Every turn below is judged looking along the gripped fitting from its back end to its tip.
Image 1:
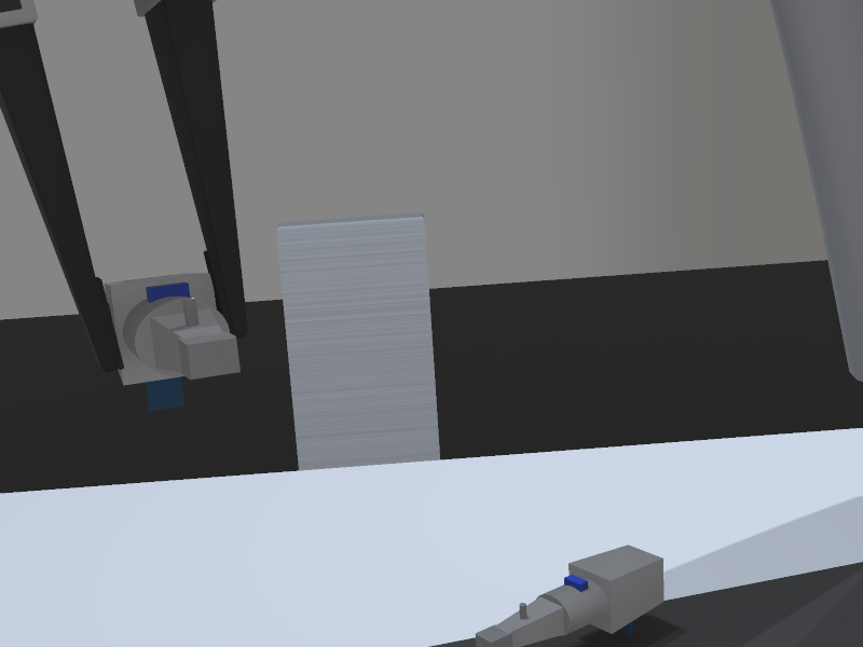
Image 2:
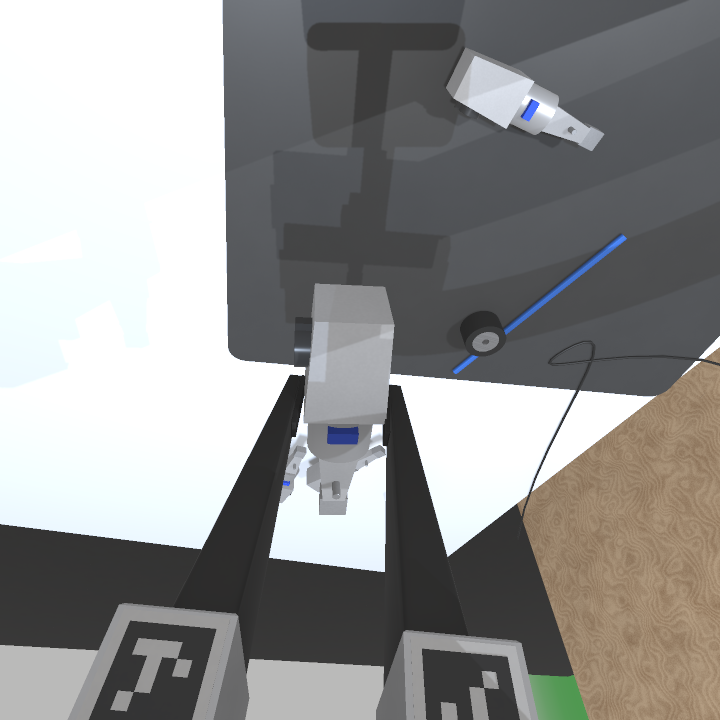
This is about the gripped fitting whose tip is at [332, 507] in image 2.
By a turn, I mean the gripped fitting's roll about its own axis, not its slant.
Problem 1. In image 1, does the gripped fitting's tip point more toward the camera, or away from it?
toward

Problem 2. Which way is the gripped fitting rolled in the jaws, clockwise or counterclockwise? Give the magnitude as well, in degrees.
counterclockwise, 7°
